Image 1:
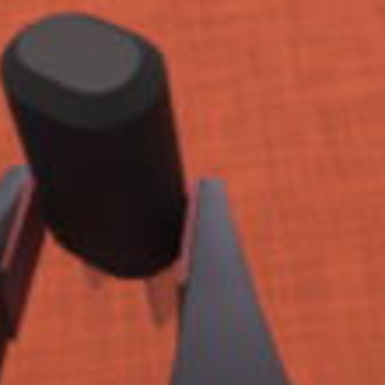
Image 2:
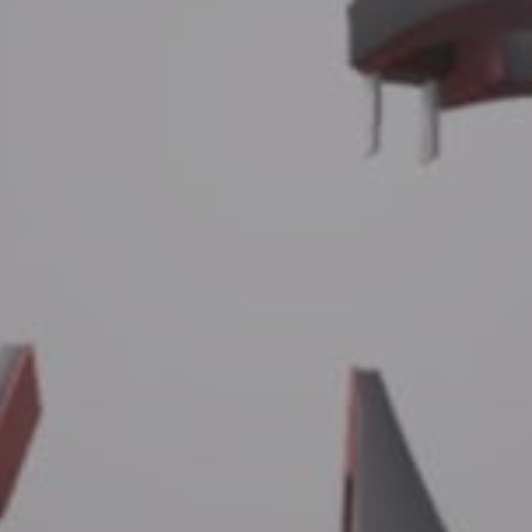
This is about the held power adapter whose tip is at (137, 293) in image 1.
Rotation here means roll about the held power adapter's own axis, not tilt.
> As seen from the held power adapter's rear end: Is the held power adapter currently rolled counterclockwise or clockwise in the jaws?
clockwise
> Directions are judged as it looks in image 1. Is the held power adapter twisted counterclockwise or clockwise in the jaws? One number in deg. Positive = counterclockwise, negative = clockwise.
-28
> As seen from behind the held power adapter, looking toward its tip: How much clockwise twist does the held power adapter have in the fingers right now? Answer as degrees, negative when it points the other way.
28
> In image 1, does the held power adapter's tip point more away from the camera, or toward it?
away
